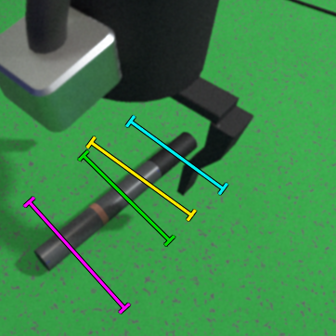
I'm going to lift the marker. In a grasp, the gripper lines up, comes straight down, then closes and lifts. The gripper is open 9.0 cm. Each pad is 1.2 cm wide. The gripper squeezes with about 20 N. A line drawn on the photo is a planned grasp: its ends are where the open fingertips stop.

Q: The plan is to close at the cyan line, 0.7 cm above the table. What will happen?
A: It's held firmly, and lifts cleanly.
